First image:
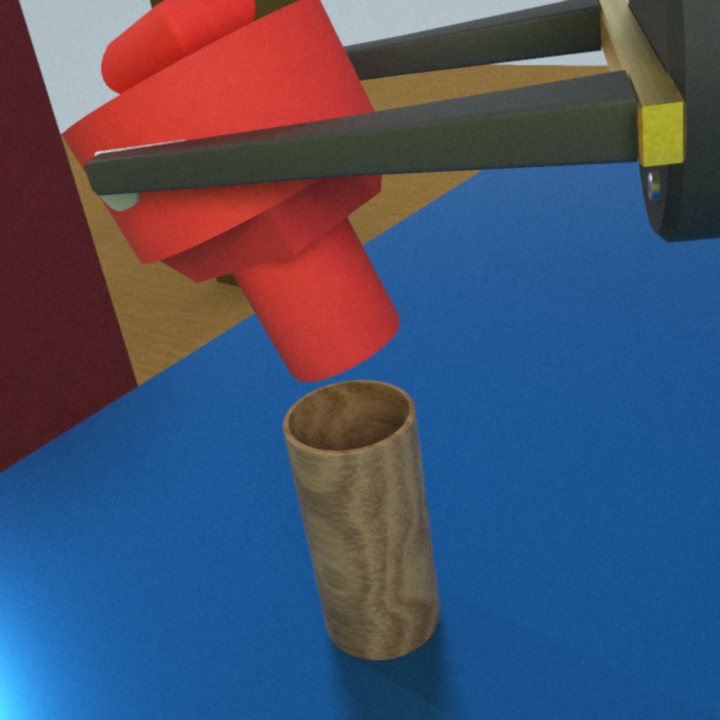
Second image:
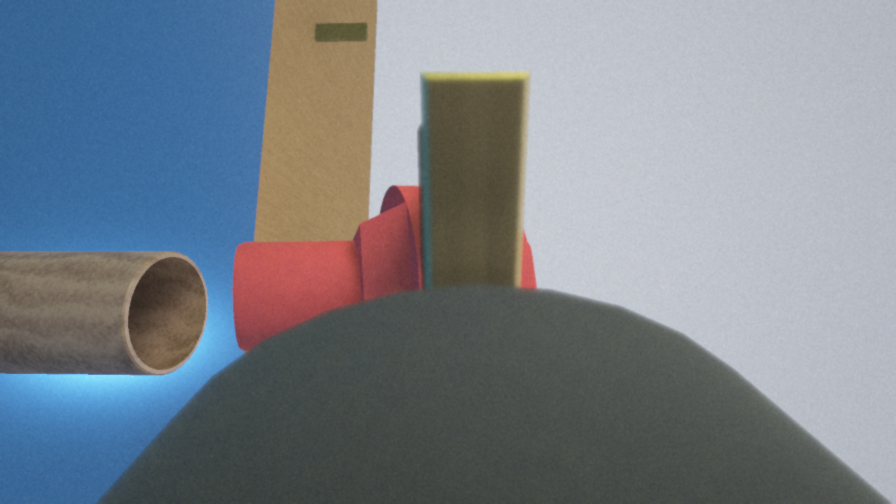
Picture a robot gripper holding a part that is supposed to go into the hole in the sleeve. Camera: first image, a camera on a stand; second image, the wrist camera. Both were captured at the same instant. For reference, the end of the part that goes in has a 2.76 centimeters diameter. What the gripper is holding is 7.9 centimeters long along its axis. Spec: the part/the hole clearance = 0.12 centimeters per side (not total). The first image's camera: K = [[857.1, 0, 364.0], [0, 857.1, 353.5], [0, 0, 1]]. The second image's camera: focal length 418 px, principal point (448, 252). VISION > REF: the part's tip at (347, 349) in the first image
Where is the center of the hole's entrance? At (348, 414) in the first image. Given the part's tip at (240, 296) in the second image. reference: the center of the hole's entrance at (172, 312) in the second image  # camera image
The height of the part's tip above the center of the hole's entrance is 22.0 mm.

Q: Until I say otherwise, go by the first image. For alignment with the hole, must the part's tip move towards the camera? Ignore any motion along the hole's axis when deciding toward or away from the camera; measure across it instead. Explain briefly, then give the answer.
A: The first image: tip at (347, 349), hole at (348, 414)
The second image: tip at (240, 296), hole at (172, 312)
Let g be the gap along the axis, d the offset away from the first image's camera, and s the offset to the right in the first image
s ≈ 2.2 mm
In the first image it looks 14.4 mm out along the axis: 0.84 g + 0.54 d = 14.4
In the second image it looks -4.1 mm across the axis (down is positive): 0.75 d + 0.67 s = -4.1
Solving: g = 21.9 mm, d = -7.4 mm
Answer: no
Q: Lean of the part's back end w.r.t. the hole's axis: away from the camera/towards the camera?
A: away
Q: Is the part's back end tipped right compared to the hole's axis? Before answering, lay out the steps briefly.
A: Tip at (347, 349)
50 mm back along its center line: (235, 147)
If it were straight, that would be at (311, 128)
The difference has a component of 79.2 px left
At about 4.96 px/mm, that's 79.2 / 4.96 = 16.0 mm
Its back end leans asin(16.0 / 50) = 19° that way, so its tip points right
Answer: no
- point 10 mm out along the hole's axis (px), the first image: (342, 379)
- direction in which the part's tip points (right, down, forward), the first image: [0.46, 0.83, 0.31]
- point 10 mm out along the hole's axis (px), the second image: (208, 312)
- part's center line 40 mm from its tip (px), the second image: (396, 287)
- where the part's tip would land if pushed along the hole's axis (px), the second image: (156, 296)
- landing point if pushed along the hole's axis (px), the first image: (360, 429)
